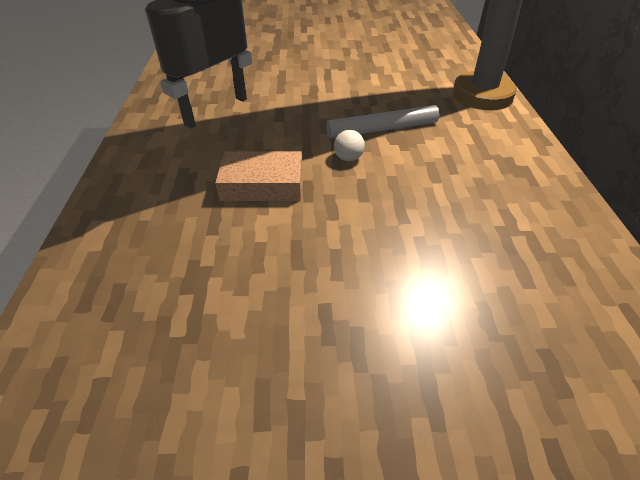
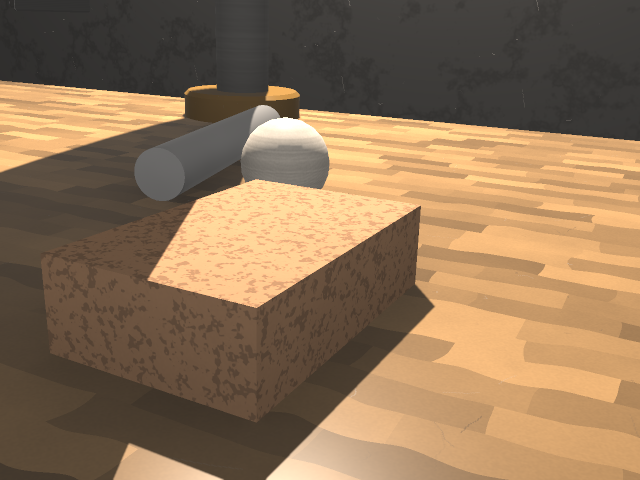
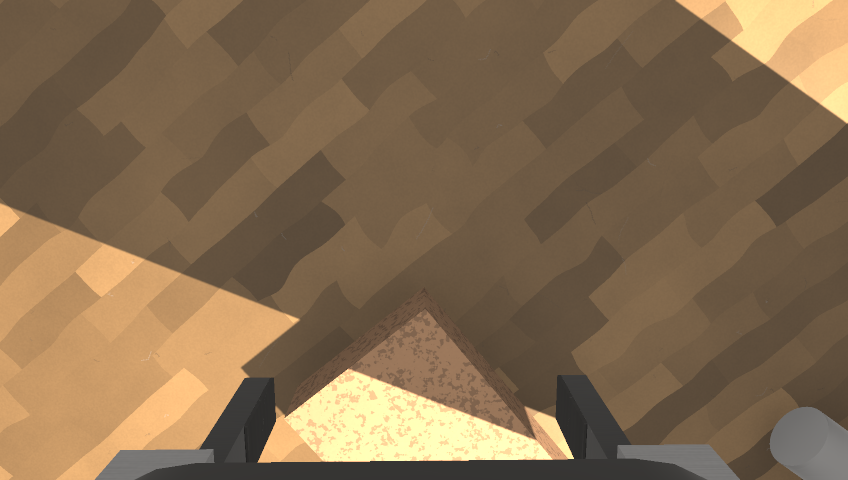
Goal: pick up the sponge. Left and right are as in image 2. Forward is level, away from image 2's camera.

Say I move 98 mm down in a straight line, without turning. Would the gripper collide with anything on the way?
Yes
